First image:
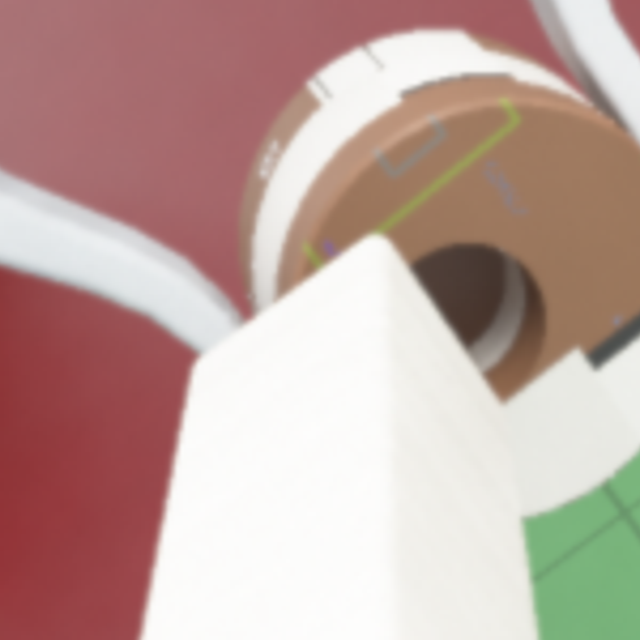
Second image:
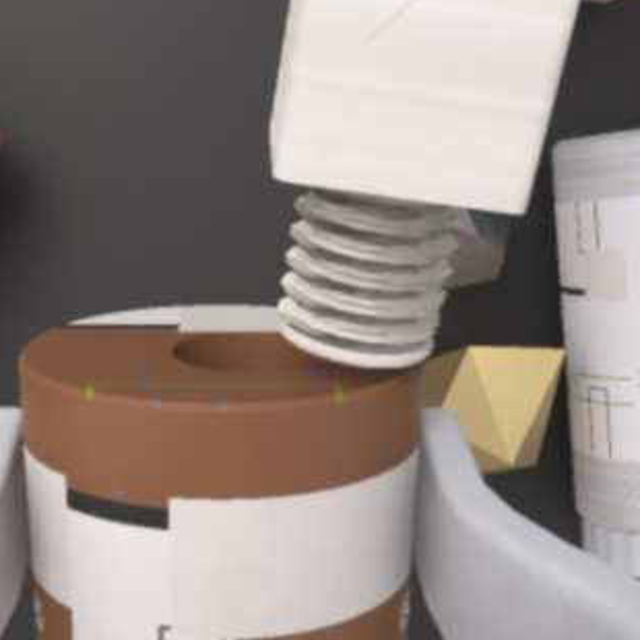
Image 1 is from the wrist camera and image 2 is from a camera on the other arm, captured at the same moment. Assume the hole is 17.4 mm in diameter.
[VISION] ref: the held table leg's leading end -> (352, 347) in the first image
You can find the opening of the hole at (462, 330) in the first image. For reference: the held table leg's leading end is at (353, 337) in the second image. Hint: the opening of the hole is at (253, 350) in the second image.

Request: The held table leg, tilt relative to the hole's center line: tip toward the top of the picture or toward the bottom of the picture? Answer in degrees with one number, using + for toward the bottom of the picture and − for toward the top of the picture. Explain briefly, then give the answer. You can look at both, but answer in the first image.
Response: Tip at (352, 347)
50 mm back along its center line: (348, 518)
If it were straight, that would be at (467, 534)
The difference has a component of 19.9 px toward the top of the picture
At about 11.87 px/mm, that's 19.9 / 11.87 = 1.7 mm
Its back end leans asin(1.7 / 50) = 2° that way, so its tip points toward the bottom of the picture
Answer: 2
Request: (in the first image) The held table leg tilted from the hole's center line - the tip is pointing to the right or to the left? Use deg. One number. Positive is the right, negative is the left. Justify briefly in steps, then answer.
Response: Tip at (352, 347)
50 mm back along its center line: (348, 518)
If it were straight, that would be at (467, 534)
The difference has a component of 116.6 px to the left
At about 12.27 px/mm, that's 116.6 / 12.27 = 9.5 mm
Its back end leans asin(9.5 / 50) = 11° that way, so its tip points to the right
Answer: 11
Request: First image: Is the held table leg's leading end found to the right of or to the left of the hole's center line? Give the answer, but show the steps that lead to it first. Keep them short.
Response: Tip at (352, 347), hole at (462, 330)
Gap along the axis ≈ 3.1 mm
Pushed straight in, it lands at (346, 337)
Its miss has a component of 116.3 px to the left
Scale that way ≈ 9.84 px/mm
Offset = 116.3 / 9.84 = 11.8 mm
Answer: left
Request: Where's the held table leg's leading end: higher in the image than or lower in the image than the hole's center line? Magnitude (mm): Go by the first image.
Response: 0.1 mm lower
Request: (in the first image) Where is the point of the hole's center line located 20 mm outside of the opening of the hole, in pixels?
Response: (510, 393)
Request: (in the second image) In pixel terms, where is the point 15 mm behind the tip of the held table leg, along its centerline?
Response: (384, 186)
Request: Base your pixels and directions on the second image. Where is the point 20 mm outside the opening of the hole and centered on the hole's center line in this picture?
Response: (255, 153)
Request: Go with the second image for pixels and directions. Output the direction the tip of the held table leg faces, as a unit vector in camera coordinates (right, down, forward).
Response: [-0.13, 0.87, 0.48]
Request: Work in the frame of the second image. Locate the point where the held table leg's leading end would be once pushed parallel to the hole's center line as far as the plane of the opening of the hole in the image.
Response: (351, 367)
